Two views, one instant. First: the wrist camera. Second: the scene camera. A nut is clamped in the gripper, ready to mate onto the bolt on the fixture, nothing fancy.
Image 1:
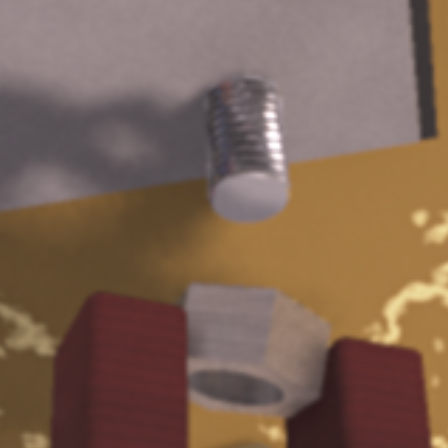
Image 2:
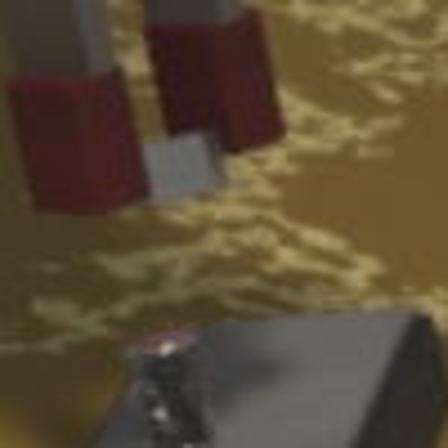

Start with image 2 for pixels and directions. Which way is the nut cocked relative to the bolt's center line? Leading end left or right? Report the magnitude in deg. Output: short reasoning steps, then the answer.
Leading end at (171, 202)
10 mm back along its center line: (152, 134)
If it were straight, that would be at (157, 135)
The difference has a component of 4.1 px left
At about 7.15 px/mm, that's 4.1 / 7.15 = 0.6 mm
Its tail end leans asin(0.6 / 10) = 3° that way, so its leading end points right
Final answer: Right, 3°
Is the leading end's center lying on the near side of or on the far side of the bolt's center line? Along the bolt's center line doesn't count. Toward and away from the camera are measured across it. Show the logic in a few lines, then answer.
Image 2: leading end at (171, 202), bolt at (161, 339)
Image 1: leading end at (247, 316), bolt at (249, 200)
Let g be the gap along the axis, d the offset away from image 2's camera, and s the offset to the right in image 2
s ≈ 5.2 mm
In image 2 it looks 18.6 mm out along the axis: 0.96 g + 0.29 d = 18.6
In image 1 it looks -1.0 mm across the axis (right is positive): -0.92 d - 0.39 s = -1.0
Solving: g = 19.7 mm, d = -1.1 mm
Final answer: Near side
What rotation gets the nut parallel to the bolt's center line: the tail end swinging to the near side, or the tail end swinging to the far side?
Near side
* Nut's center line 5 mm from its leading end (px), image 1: (240, 358)
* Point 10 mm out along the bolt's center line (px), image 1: (253, 268)
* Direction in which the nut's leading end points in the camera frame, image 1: [0.19, -0.93, 0.31]
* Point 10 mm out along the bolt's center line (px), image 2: (147, 273)
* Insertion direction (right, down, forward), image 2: [0.22, 0.96, 0.14]
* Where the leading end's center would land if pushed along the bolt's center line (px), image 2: (198, 335)
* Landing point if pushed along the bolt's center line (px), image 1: (239, 173)
